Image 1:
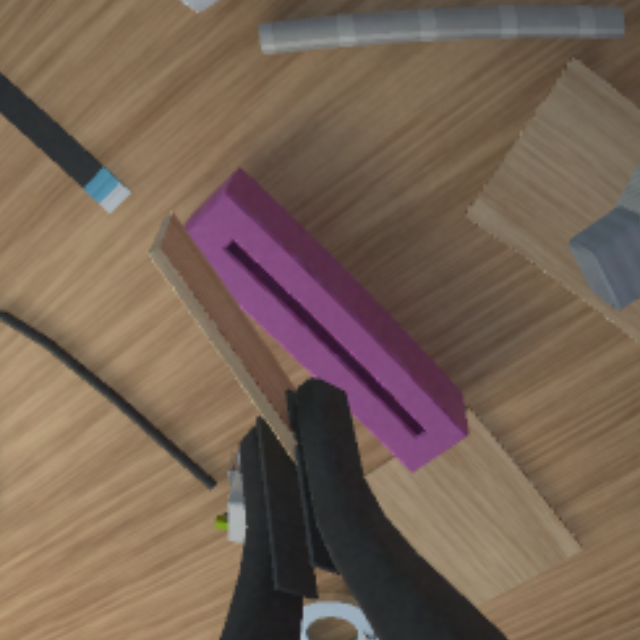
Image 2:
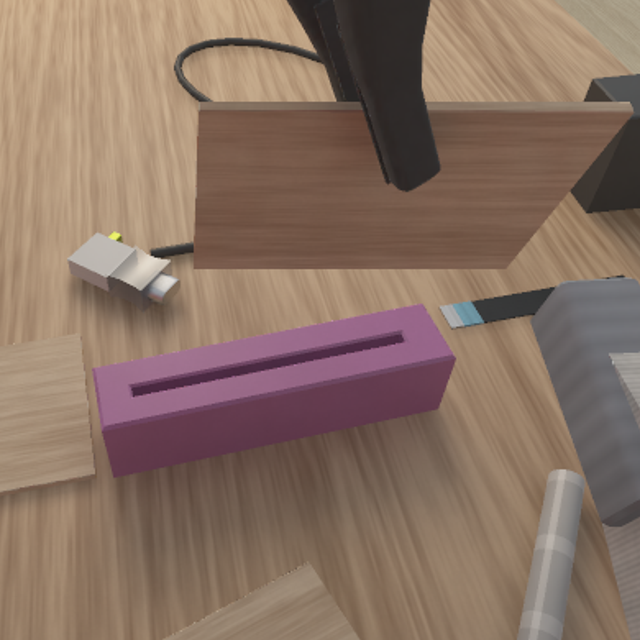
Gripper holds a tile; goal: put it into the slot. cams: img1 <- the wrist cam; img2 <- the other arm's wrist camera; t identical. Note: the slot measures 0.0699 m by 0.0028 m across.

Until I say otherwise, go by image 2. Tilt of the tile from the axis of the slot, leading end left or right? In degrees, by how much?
6 degrees left
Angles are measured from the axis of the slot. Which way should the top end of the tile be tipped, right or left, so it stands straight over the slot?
It should be tipped left.
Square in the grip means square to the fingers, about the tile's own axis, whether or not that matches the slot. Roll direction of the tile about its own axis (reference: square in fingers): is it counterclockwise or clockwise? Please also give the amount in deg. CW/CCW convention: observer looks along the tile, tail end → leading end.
18 degrees clockwise
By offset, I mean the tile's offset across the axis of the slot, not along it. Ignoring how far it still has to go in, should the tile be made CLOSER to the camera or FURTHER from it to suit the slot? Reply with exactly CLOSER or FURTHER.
CLOSER
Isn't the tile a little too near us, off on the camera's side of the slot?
No
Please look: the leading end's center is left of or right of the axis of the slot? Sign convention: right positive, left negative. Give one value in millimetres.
+15.7
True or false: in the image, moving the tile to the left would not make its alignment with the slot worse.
True
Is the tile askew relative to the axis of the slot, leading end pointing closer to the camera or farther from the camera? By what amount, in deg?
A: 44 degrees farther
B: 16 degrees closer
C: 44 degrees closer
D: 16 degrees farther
D
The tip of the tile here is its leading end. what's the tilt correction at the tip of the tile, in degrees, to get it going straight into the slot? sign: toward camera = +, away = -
+16°
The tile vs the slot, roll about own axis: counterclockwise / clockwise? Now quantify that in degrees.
12 degrees clockwise
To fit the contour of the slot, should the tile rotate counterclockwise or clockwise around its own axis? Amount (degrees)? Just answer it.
12 degrees counterclockwise
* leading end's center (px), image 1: (264, 351)
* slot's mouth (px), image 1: (331, 343)
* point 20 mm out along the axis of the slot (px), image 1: (327, 384)
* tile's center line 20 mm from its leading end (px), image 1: (273, 381)
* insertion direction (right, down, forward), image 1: [0.24, -0.54, 0.80]
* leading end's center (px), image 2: (348, 265)
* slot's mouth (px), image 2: (270, 363)
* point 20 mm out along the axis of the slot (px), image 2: (273, 307)
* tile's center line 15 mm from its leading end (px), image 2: (364, 227)
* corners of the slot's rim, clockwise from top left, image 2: (131, 386), (400, 332), (405, 340), (133, 395)
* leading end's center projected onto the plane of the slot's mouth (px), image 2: (335, 347)
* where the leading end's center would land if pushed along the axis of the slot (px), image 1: (279, 297)
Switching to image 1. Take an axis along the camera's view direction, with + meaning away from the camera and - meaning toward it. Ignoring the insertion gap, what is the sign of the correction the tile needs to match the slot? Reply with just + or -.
+
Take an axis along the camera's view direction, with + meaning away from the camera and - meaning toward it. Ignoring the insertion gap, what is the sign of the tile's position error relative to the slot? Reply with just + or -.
-
